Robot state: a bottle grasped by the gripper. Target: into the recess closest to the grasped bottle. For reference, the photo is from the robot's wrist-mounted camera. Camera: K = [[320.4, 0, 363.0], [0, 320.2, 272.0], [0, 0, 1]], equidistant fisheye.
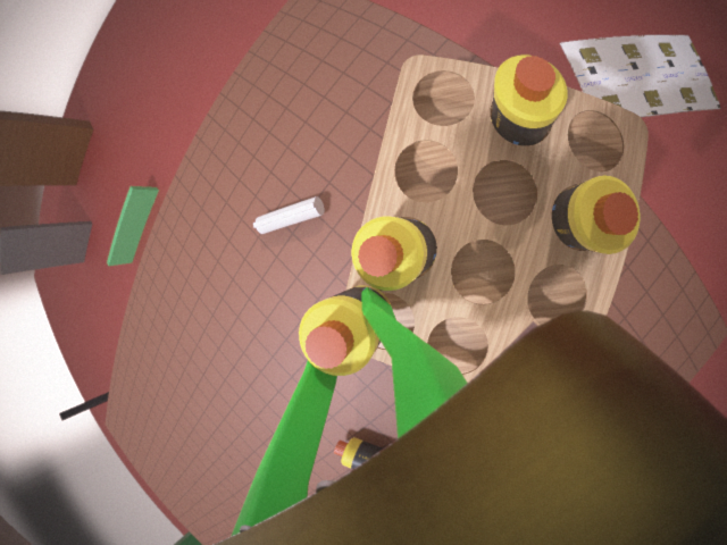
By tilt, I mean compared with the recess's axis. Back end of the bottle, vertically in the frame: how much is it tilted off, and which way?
4°, up
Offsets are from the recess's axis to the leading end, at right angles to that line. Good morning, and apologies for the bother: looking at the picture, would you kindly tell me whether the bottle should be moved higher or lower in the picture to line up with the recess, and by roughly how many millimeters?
Lower, by 5.6 mm
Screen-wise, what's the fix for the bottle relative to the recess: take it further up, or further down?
Take it further down on the screen.
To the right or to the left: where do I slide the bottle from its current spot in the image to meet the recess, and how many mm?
To the right, 11.6 mm
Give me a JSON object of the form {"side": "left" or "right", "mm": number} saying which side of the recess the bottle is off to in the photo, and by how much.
{"side": "left", "mm": 11.6}
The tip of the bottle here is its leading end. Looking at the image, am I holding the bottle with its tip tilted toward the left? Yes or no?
Yes
